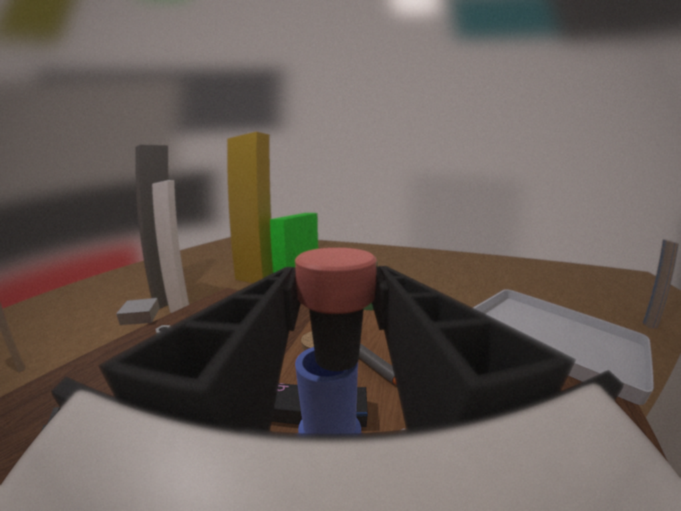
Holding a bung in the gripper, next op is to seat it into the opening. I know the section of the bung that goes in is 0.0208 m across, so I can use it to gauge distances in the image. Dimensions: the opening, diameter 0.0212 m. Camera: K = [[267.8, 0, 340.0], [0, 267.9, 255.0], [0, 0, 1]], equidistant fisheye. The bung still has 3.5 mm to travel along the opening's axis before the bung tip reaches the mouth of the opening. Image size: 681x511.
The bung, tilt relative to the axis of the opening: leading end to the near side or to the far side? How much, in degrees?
0°
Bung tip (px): (337, 358)
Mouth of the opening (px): (326, 361)
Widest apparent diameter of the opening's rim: 49 px
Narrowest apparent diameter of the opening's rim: 28 px
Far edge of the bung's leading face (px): (336, 346)
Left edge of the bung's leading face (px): (315, 358)
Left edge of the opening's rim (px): (302, 361)
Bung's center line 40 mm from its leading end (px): (335, 267)
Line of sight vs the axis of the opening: 53°
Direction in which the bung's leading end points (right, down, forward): [0.01, 0.97, 0.25]
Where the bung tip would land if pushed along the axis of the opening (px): (337, 364)
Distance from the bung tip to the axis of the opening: 5 mm
